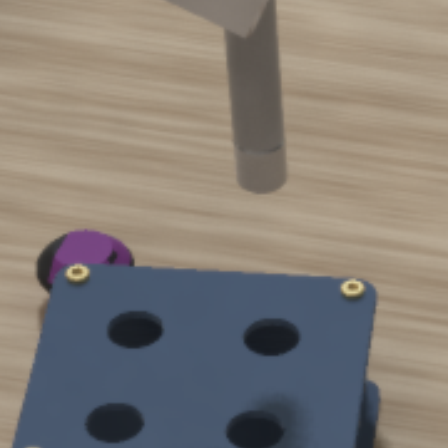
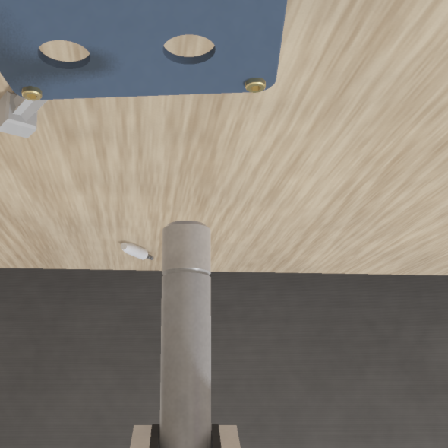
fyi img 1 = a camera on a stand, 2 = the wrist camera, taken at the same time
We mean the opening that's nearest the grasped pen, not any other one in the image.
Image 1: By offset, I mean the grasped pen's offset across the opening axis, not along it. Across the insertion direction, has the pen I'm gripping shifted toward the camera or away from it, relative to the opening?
It has shifted toward the camera.
